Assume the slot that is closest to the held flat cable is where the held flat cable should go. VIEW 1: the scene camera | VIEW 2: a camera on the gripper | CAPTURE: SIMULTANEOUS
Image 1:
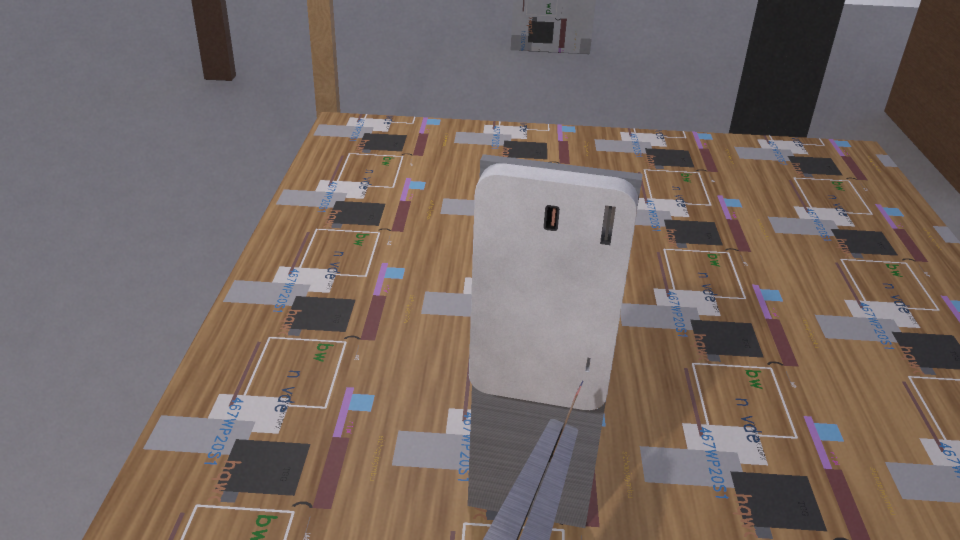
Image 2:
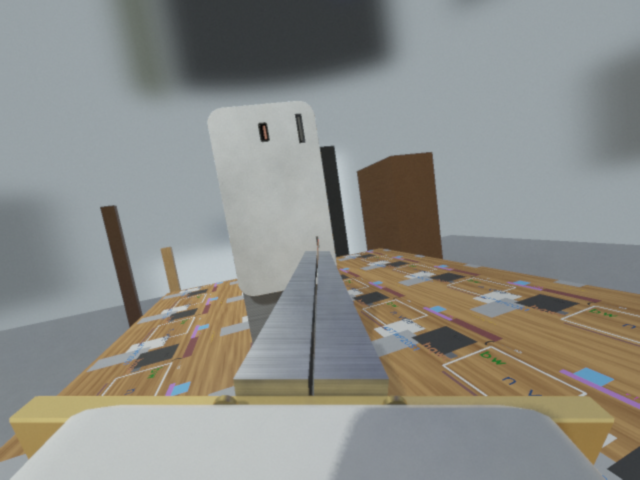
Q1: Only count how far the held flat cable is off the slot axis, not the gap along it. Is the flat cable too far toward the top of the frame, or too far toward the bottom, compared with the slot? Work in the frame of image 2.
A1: Too far toward the top
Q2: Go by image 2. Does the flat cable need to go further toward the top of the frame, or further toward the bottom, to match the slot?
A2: Further toward the bottom
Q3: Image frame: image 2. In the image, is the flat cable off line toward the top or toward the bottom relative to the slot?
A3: Toward the top
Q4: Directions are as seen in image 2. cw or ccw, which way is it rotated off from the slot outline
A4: cw
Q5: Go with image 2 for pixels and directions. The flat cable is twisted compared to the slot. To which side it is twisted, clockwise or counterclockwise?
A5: Clockwise
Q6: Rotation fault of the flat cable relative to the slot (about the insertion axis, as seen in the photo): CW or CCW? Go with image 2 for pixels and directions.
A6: CW
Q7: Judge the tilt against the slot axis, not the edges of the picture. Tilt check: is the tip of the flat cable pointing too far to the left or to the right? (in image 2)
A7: right
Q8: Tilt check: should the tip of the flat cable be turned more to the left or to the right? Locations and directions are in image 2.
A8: left
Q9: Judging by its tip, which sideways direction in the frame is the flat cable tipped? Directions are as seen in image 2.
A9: Right
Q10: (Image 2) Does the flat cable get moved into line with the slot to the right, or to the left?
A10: right
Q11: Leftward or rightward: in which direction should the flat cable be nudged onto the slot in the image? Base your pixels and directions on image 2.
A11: Rightward
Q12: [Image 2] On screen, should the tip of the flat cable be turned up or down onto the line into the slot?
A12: down
